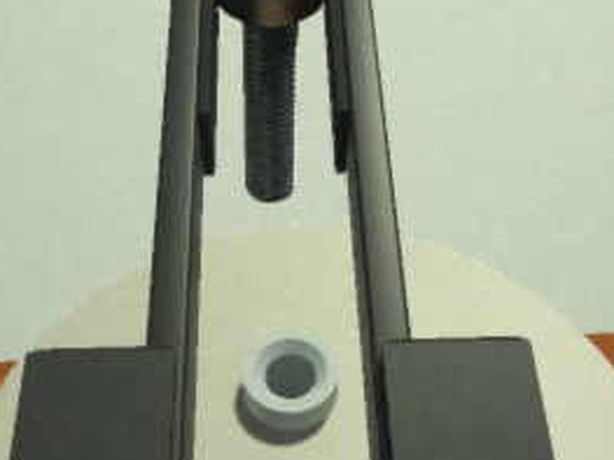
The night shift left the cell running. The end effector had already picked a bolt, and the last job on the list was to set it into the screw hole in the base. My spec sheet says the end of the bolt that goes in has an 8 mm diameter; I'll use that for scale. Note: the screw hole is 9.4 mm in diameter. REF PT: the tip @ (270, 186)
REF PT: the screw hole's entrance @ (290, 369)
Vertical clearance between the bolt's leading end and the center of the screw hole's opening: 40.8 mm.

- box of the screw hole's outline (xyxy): [264, 347, 316, 392]
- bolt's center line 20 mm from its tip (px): (270, 88)
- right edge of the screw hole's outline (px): (316, 368)
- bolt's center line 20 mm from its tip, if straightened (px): (266, 88)
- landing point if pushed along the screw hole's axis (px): (275, 347)
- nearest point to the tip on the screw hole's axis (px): (287, 208)
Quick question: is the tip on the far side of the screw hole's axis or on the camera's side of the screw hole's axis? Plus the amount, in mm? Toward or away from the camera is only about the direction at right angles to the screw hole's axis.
4.8 mm to the far side
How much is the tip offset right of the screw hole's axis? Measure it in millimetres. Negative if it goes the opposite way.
-2.6
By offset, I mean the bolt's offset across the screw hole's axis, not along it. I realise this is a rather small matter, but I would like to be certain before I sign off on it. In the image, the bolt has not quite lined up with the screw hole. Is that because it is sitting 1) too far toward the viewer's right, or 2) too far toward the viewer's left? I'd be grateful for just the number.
2
